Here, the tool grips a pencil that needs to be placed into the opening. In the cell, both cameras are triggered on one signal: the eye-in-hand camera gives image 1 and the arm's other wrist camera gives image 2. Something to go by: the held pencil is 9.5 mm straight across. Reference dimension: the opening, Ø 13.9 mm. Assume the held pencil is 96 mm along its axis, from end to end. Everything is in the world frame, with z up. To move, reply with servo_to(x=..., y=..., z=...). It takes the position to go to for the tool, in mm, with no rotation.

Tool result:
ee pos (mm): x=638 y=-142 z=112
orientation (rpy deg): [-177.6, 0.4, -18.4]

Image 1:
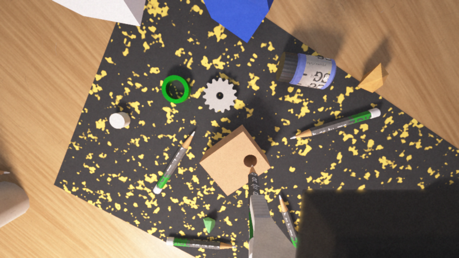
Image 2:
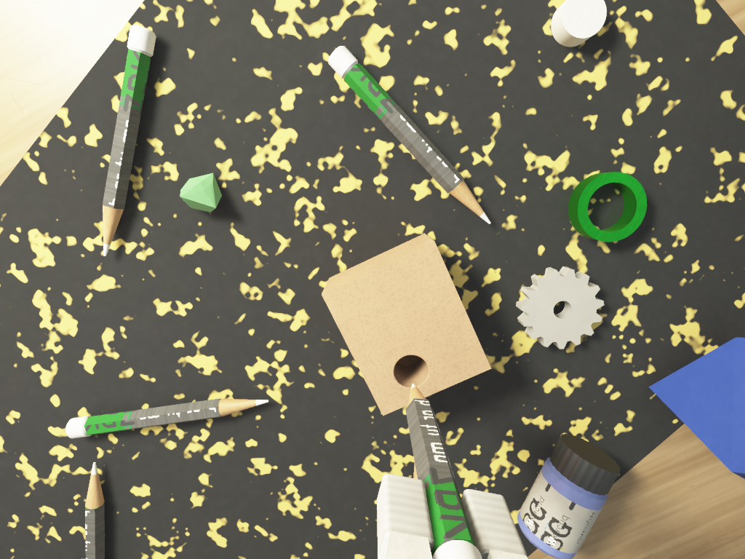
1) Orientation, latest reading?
[-177.6, 0.4, -18.4]
